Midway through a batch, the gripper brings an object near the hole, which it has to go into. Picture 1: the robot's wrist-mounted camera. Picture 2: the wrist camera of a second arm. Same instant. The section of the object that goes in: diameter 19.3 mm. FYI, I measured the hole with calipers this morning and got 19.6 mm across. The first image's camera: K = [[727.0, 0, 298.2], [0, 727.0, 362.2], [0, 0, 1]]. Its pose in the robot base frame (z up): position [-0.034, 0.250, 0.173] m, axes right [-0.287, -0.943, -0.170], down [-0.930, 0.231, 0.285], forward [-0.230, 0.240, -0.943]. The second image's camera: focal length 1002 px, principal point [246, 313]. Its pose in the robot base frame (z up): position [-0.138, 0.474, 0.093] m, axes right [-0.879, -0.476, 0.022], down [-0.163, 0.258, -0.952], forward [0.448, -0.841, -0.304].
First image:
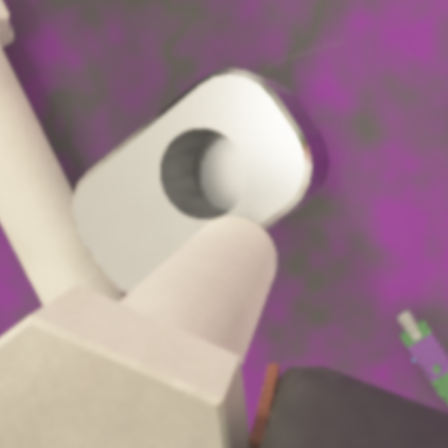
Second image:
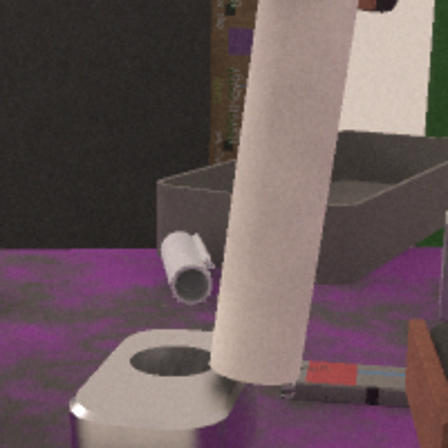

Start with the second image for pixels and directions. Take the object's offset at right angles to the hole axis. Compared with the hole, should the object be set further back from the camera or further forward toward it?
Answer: Further back

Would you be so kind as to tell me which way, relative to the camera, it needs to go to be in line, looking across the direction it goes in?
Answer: Away from the camera

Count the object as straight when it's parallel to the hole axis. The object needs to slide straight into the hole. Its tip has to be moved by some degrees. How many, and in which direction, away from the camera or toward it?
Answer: 3 degrees, away from the camera.

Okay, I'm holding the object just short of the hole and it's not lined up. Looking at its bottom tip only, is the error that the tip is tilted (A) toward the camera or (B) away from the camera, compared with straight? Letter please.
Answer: A

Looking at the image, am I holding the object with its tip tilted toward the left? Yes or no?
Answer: Yes

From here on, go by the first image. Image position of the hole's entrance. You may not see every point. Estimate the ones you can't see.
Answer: [202, 174]

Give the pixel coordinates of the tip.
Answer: [233, 260]

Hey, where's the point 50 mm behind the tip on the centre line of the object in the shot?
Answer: [191, 321]

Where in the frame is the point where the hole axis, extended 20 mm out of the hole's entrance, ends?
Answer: [171, 178]

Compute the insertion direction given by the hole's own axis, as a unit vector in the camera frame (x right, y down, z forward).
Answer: [0.17, -0.29, 0.94]

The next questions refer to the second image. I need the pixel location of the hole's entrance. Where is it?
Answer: [174, 360]

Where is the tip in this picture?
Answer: [254, 369]

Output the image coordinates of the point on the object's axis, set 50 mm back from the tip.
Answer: [289, 133]

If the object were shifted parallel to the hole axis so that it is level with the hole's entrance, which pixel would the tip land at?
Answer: [254, 375]

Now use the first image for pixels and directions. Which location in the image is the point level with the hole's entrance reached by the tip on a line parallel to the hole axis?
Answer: [234, 259]

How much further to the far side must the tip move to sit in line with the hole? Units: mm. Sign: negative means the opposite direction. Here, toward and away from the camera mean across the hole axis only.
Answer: 0.3

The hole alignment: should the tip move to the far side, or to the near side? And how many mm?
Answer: far side, 0.3 mm
